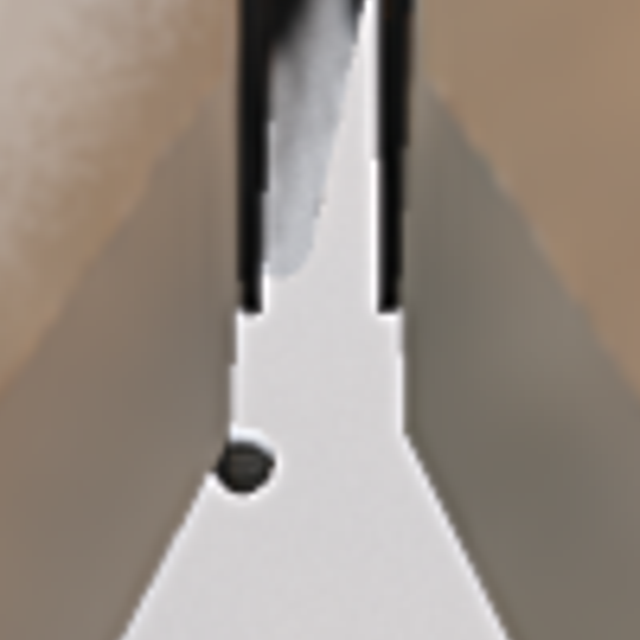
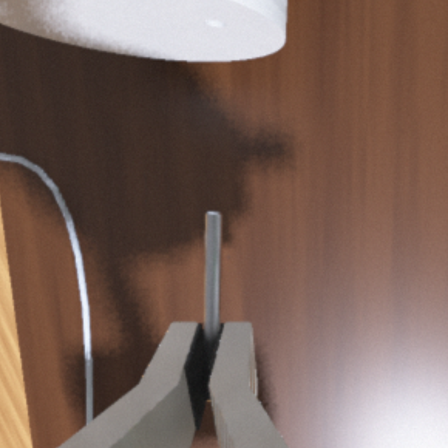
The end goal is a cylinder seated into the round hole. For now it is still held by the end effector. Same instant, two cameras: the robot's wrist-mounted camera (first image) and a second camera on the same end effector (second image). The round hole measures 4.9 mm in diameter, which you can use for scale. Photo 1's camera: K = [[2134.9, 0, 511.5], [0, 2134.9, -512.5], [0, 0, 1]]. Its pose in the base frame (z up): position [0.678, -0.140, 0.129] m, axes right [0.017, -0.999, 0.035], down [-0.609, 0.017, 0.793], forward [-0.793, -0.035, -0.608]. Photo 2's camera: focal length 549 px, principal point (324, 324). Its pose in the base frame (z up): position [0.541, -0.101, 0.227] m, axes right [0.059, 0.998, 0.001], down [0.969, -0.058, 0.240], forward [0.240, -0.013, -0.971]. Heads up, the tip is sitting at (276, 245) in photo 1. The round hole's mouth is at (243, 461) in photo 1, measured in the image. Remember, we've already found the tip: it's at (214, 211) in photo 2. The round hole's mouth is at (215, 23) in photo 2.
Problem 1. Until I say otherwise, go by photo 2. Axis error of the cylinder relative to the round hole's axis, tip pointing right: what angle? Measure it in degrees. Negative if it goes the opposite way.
0
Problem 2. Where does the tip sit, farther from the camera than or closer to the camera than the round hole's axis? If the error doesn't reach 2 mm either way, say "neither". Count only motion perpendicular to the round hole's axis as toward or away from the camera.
Farther
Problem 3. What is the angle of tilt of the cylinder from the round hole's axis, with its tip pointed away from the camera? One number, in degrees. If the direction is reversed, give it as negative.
0
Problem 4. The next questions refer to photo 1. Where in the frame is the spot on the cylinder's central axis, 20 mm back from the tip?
(298, 124)
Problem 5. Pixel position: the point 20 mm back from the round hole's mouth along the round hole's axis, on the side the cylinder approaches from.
(257, 388)
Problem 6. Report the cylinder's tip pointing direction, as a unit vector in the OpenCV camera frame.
[-0.15, 0.61, 0.78]
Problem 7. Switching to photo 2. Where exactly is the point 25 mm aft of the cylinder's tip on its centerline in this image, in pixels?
(212, 308)
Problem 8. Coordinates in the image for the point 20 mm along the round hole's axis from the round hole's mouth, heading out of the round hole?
(213, 115)
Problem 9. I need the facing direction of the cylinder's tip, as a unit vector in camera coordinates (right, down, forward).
[0.07, -0.97, -0.24]
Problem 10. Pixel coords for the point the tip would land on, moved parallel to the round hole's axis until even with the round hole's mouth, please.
(217, 26)
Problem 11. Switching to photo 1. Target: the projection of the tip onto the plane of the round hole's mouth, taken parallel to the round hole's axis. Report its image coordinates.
(243, 426)
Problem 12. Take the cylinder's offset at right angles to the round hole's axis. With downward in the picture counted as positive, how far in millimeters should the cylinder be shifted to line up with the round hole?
+2 mm
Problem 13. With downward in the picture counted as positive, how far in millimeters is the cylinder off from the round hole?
-2 mm
